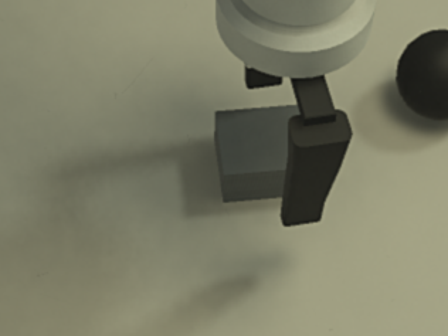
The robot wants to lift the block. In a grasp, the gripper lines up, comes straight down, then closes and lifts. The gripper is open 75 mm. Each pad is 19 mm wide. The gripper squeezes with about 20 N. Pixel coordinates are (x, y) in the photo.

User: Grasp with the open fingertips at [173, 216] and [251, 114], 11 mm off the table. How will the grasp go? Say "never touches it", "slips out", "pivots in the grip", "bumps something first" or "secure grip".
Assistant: slips out
